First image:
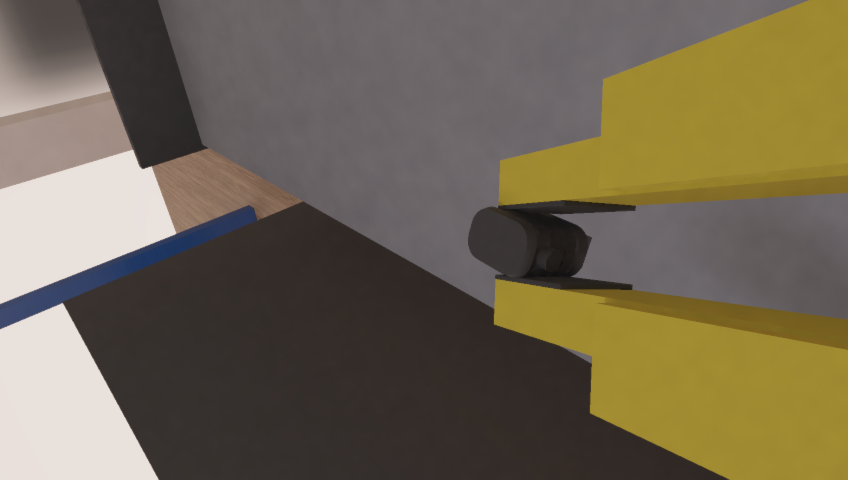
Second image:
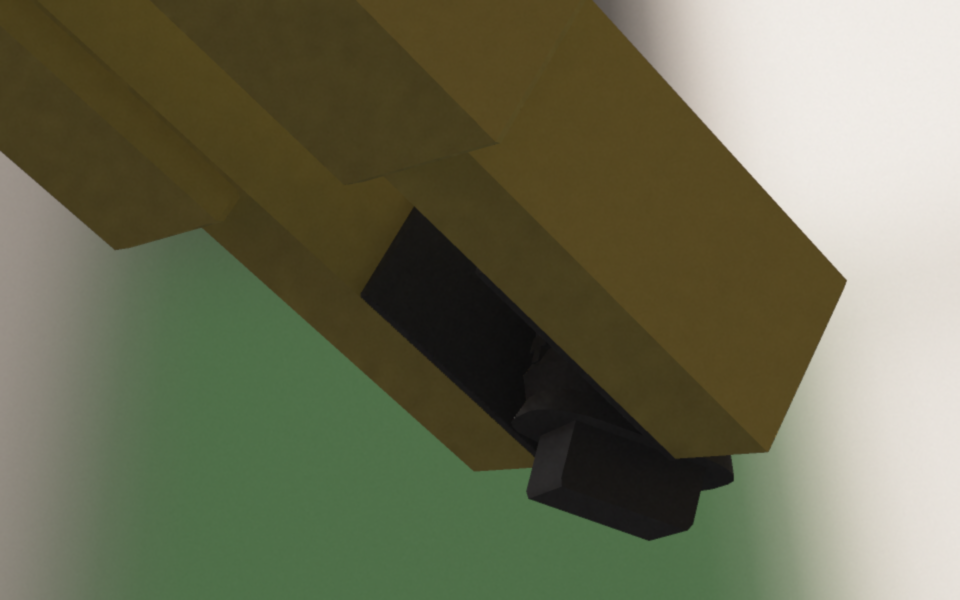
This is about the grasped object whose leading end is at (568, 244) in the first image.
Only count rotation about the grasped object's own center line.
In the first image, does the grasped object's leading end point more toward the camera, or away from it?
away
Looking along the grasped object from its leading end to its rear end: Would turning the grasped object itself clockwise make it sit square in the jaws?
yes
